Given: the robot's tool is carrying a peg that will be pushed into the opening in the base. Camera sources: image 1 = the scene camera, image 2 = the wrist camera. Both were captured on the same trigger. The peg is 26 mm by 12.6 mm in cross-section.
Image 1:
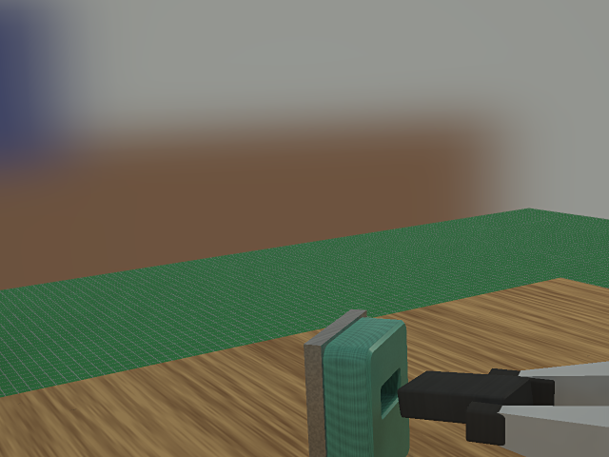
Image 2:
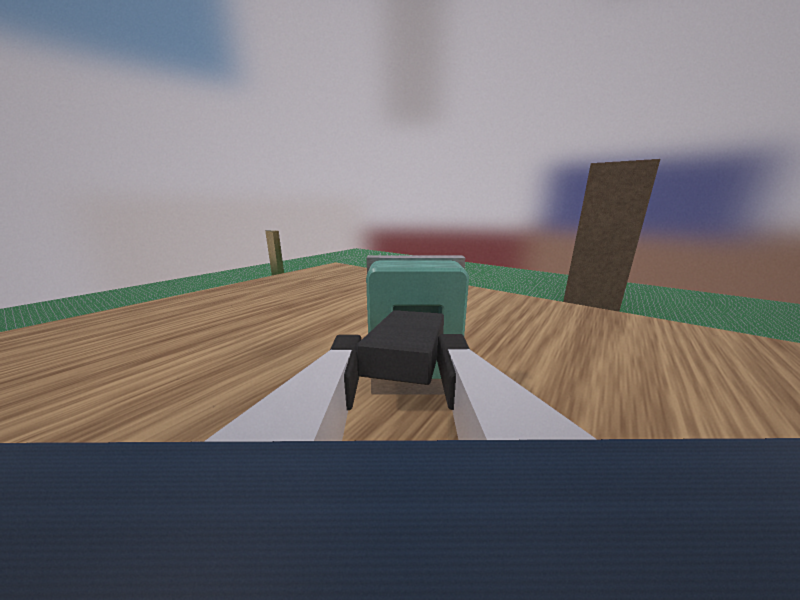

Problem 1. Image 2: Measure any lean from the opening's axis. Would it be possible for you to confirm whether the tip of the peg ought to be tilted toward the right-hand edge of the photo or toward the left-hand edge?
It ought to be tilted toward the left-hand edge.

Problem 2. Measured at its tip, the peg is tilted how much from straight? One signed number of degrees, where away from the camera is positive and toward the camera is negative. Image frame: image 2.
+9.1°

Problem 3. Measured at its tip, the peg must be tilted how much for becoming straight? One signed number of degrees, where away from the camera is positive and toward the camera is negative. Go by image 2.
-9.1°

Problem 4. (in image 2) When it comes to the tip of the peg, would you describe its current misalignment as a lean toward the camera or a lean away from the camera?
Away

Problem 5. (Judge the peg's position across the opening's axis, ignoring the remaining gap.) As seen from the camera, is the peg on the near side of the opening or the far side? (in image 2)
near

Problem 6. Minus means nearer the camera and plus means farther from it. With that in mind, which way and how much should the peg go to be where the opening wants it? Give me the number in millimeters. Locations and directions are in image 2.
+1.1 mm
